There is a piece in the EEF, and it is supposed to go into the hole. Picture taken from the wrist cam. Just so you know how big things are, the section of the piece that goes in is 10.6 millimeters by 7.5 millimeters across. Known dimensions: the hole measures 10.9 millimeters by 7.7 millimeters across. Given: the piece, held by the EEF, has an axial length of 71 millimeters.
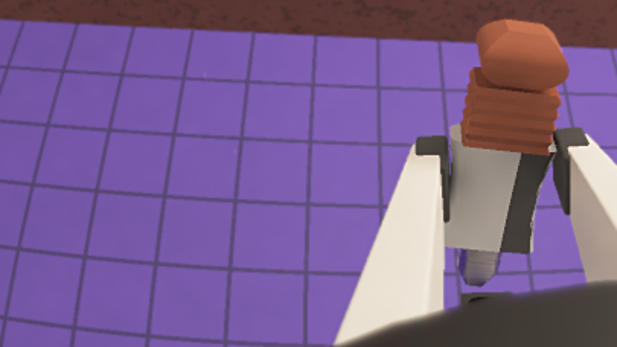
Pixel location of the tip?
x=474, y=282

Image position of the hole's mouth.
x=487, y=307

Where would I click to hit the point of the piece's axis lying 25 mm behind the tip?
x=490, y=203

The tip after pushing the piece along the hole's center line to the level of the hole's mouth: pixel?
x=473, y=303

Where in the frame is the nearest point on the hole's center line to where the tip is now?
x=489, y=286

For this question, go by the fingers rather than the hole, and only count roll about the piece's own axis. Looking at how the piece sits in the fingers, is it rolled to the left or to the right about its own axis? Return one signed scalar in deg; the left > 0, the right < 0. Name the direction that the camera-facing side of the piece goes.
-1.2

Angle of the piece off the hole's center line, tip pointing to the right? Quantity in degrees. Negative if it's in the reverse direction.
-7.9

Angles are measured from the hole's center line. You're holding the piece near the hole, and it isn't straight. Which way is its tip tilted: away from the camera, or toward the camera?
toward

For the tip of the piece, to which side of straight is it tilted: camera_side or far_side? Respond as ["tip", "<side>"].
["tip", "camera_side"]

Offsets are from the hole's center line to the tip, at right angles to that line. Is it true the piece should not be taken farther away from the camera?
Yes

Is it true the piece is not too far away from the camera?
No

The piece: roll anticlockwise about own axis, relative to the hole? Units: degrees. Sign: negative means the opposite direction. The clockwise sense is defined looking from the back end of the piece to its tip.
0.0

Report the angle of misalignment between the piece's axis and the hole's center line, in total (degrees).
12.4
